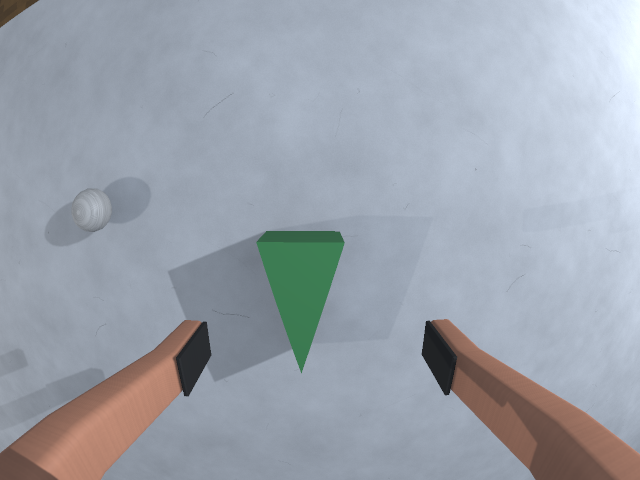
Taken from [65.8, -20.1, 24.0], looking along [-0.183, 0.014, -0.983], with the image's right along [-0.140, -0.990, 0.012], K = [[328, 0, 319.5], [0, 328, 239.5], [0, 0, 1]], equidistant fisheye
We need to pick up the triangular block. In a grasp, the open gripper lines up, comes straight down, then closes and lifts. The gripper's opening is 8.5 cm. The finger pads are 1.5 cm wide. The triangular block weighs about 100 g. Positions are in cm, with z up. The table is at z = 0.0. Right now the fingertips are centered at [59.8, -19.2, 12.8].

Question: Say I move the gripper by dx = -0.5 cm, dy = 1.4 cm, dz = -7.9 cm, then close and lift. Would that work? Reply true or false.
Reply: false

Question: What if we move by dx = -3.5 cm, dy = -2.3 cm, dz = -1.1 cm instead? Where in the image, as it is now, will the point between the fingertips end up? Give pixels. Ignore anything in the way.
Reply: [377, 387]

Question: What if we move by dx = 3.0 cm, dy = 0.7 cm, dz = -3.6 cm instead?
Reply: [291, 249]

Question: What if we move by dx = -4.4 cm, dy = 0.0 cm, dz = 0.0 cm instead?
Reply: [330, 424]

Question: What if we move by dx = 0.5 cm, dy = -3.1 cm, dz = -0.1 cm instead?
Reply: [394, 318]

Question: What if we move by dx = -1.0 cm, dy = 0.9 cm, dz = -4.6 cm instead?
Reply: [302, 319]

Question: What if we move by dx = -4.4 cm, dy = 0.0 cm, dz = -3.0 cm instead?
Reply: [328, 386]

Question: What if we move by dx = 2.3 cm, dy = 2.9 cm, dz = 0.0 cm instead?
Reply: [231, 296]

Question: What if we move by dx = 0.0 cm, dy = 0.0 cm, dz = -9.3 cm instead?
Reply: [316, 273]
